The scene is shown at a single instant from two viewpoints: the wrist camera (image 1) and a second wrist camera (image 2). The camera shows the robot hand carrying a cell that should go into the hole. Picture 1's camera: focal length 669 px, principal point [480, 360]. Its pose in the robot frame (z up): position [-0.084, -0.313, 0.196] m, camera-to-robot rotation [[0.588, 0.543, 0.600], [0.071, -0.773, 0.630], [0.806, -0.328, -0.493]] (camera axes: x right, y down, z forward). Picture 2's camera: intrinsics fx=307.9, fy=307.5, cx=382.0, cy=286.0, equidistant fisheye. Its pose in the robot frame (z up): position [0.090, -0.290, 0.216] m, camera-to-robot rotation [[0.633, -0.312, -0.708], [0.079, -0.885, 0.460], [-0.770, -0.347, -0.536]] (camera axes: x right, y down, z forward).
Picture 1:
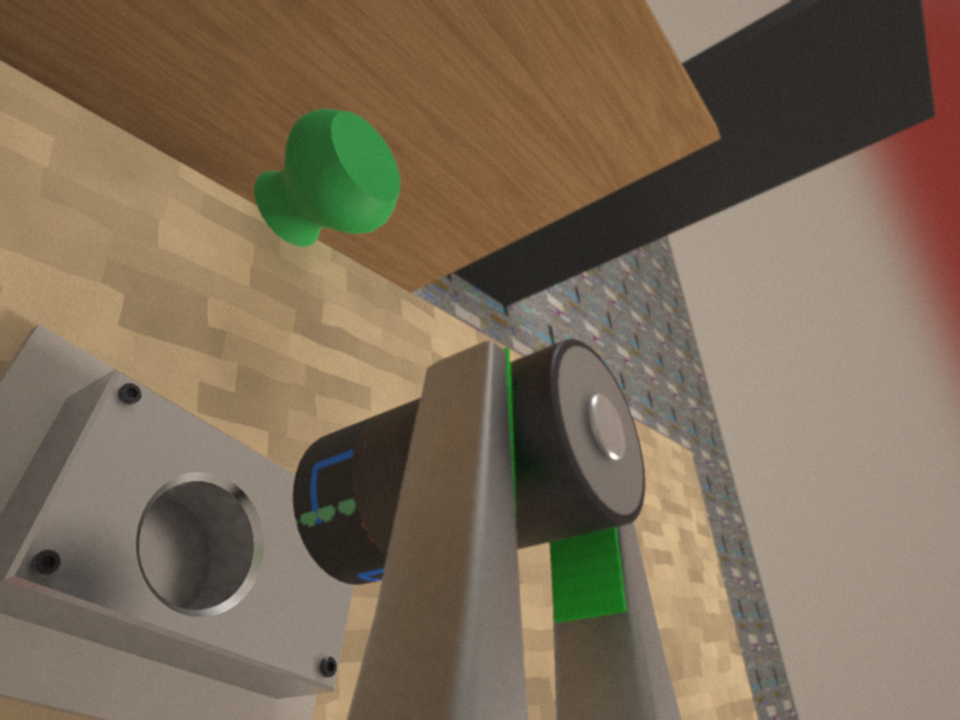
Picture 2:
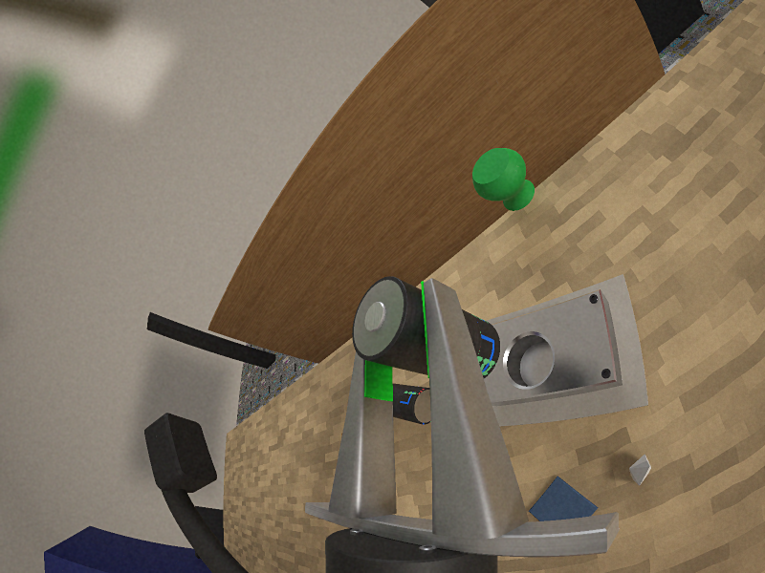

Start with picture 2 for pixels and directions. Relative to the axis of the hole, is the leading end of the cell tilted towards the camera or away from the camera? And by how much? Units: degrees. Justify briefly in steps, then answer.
Leading end at [472, 351]
50 mm back along its center line: [398, 325]
If it were straight, that would be at [398, 324]
The difference has a component of 0.3 px away from the camera
At about 1.56 px/mm, that's 0.3 / 1.56 = 0.2 mm
Its rear end leans asin(0.2 / 50) = 0° that way
=> 0 degrees

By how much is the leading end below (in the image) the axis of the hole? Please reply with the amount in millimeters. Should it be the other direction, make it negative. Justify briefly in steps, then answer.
Leading end at [472, 351], hole at [527, 360]
Gap along the axis ≈ 59.9 mm
Pushed straight in, it lands at [524, 369]
Its miss has a component of 9.7 px down in the image
Scale that way ≈ 1.55 px/mm
Offset = 9.7 / 1.55 = 6.3 mm
=> 6.3
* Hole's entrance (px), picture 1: [205, 541]
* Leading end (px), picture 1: [351, 506]
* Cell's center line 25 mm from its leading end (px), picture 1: [441, 478]
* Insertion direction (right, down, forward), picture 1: [-0.81, 0.33, 0.49]
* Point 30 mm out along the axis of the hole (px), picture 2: [506, 351]
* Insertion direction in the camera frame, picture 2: [0.77, 0.35, 0.54]
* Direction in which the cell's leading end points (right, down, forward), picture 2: [0.77, 0.34, 0.53]
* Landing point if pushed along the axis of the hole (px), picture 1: [188, 556]

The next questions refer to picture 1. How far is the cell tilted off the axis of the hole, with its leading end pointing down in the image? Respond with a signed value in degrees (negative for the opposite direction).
0

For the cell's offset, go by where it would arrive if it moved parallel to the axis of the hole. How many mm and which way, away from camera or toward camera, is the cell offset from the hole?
5.8 mm toward the camera.

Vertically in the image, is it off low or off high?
Low
